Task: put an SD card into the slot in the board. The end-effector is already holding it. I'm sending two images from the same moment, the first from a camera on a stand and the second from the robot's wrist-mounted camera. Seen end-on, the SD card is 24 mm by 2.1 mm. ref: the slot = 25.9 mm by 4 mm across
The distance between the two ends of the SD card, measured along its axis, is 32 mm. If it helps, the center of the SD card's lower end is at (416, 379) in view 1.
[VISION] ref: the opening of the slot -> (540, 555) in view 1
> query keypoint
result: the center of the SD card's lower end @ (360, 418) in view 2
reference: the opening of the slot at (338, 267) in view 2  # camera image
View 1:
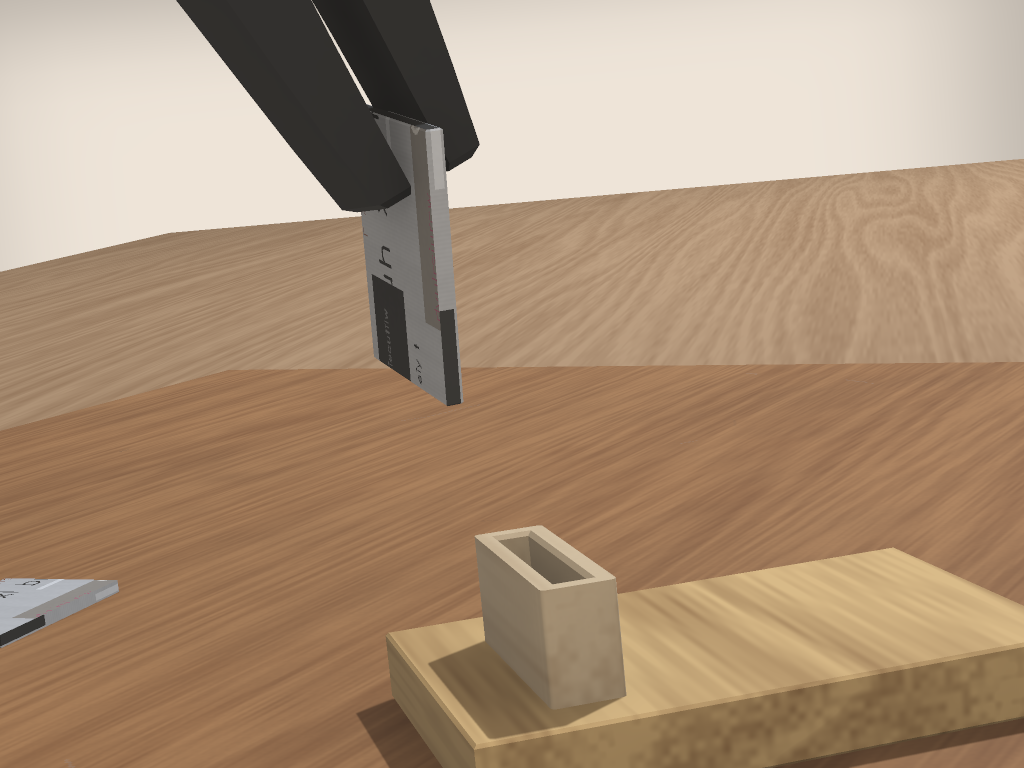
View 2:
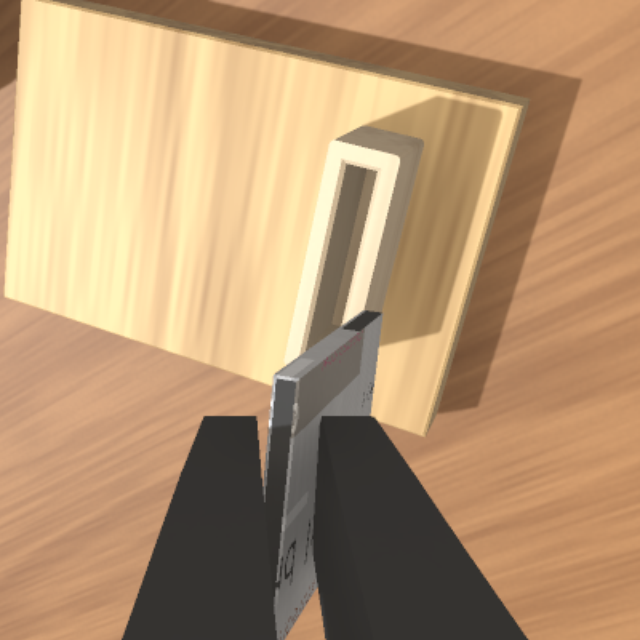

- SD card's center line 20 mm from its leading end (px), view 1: (403, 217)
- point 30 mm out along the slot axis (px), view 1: (516, 307)
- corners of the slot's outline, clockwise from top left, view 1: (497, 536), (527, 531), (589, 576), (555, 582)
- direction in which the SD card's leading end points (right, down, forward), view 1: [0.06, 0.95, 0.30]
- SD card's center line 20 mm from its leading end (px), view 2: (312, 476)
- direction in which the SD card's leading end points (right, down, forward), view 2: [0.35, -0.22, 0.91]
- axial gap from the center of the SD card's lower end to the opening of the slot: 22 mm
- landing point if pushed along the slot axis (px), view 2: (405, 352)
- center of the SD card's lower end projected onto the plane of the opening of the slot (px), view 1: (435, 555)
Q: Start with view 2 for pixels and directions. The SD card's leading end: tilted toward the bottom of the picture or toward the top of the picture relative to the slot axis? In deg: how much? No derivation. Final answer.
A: down, 9°
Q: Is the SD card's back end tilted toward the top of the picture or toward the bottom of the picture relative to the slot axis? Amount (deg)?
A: up, 9°
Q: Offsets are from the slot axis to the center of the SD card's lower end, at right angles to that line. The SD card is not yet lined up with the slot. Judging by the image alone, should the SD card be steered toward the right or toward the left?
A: Toward the left
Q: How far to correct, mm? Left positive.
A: 10 mm
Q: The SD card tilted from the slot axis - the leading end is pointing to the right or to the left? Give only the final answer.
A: left
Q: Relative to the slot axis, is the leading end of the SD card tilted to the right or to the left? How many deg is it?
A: left, 2°
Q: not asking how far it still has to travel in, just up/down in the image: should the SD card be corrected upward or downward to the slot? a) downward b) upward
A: b
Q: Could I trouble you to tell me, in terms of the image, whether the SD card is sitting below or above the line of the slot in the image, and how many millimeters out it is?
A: Below, 10 mm
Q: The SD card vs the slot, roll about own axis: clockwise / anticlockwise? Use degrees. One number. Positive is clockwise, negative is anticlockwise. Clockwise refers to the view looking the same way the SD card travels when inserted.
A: -9
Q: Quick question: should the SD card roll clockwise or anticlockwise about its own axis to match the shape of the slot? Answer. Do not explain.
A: clockwise
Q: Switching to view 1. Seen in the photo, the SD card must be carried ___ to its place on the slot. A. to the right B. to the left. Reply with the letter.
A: A
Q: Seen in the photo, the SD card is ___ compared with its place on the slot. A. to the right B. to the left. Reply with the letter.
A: B
